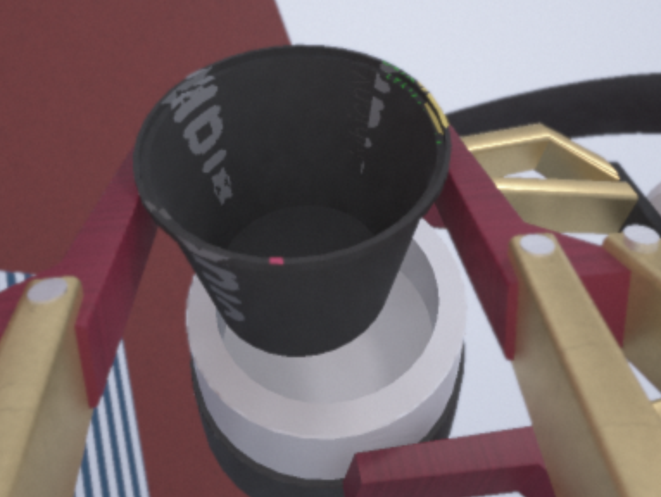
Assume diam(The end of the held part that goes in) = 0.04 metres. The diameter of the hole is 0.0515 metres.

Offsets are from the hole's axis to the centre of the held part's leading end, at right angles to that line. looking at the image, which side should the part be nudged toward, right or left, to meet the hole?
right

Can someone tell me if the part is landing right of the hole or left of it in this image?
It's landing left of it.

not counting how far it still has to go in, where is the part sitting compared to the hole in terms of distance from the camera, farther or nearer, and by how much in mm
farther, 0.9 mm

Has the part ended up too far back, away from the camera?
Yes
